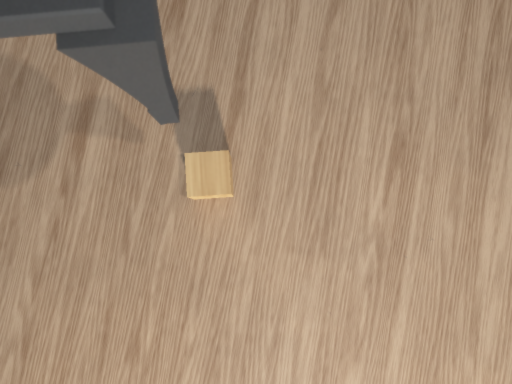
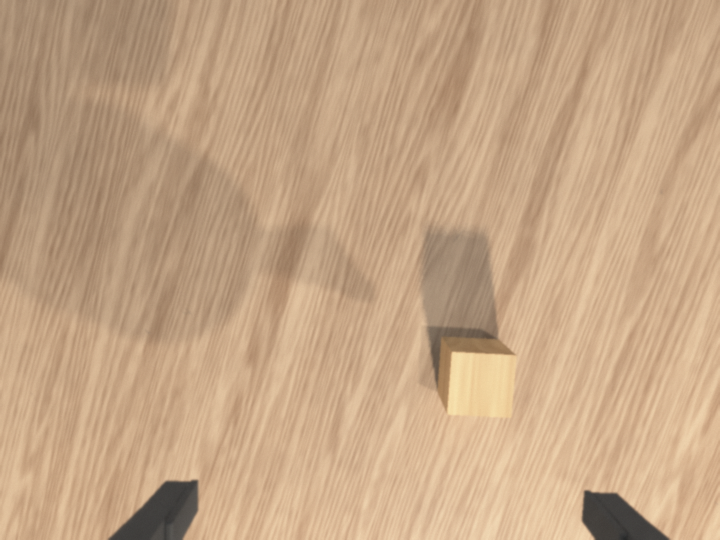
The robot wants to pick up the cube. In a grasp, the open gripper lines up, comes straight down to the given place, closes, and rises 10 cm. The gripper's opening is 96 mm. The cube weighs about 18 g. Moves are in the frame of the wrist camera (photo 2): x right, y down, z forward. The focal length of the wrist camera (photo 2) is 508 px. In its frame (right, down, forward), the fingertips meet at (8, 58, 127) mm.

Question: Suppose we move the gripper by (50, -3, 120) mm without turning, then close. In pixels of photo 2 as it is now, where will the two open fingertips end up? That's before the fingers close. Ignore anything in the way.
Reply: (380, 378) and (576, 384)

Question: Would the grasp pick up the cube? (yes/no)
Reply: yes
